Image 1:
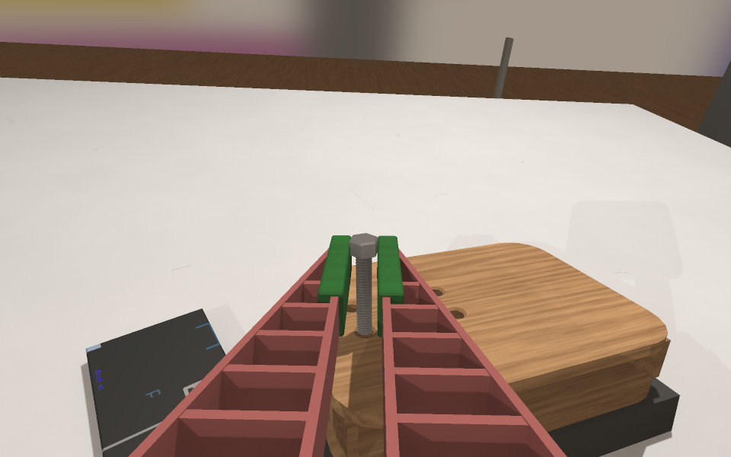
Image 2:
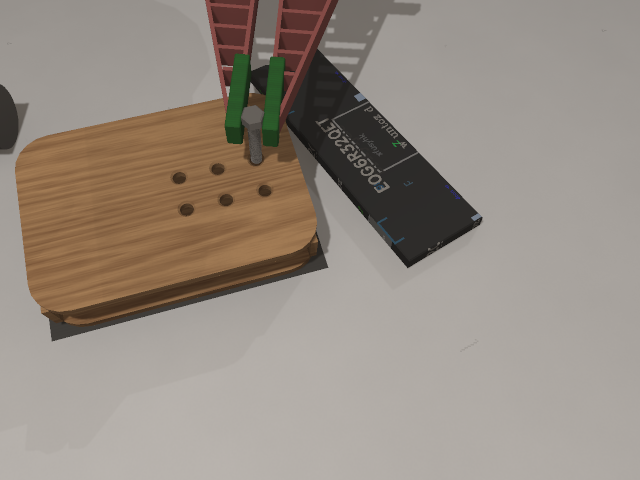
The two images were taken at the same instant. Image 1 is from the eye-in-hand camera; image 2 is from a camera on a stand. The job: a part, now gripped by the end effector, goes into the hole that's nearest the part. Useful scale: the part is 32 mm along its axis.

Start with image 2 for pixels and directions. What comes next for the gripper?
It's lined up and straight, so slide it straight in.
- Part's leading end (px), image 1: [364, 330]
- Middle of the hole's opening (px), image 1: [365, 331]
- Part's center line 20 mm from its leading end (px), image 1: [363, 275]
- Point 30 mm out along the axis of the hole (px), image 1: [365, 245]
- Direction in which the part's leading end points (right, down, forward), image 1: [0.01, 0.93, 0.37]
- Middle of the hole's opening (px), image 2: [255, 159]
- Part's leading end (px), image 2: [256, 159]
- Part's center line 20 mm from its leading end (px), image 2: [254, 132]
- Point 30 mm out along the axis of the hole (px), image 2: [251, 117]
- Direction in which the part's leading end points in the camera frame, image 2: [-0.05, 0.38, 0.92]
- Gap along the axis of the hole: 0.2 mm
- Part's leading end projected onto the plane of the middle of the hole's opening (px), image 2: [256, 159]
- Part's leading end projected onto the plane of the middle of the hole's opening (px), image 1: [364, 331]
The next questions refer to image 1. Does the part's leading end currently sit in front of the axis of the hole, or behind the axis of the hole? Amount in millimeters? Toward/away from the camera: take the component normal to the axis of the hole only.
0.0 mm
